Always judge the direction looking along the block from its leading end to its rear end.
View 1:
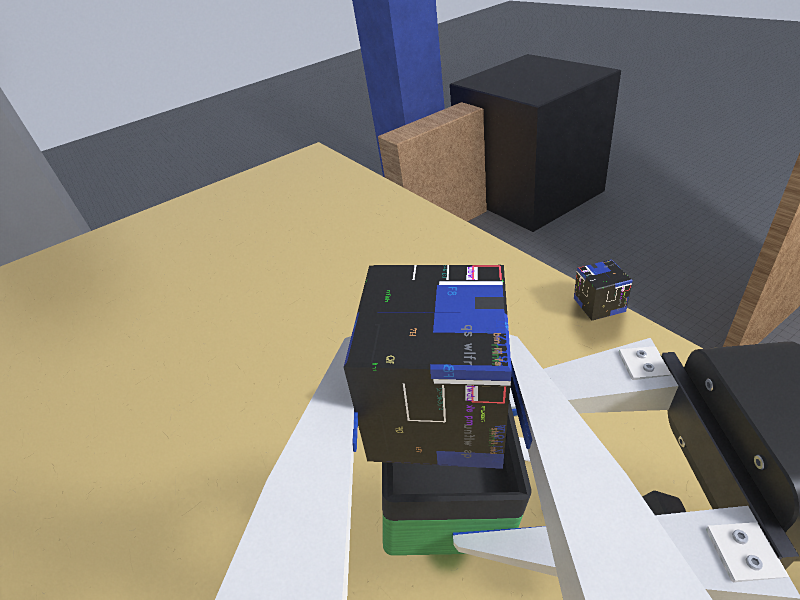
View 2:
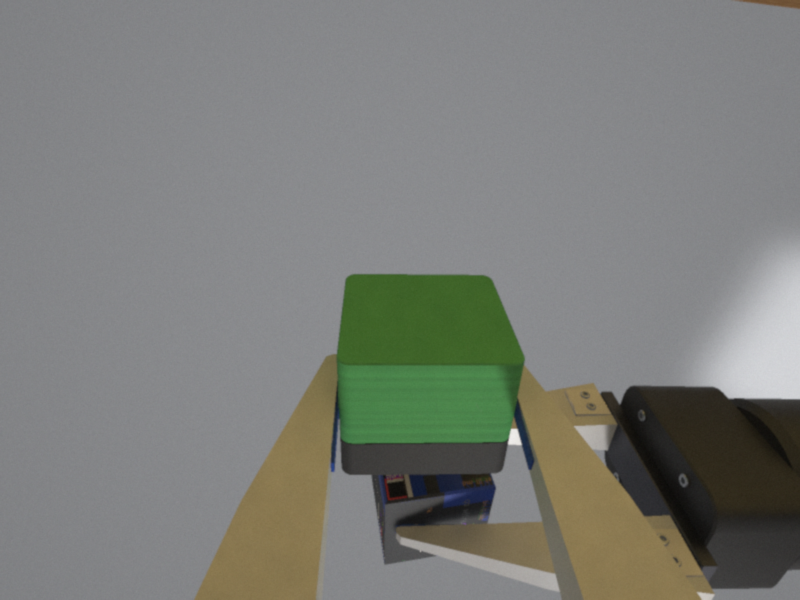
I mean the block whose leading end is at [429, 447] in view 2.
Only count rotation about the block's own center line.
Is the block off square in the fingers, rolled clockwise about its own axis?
No
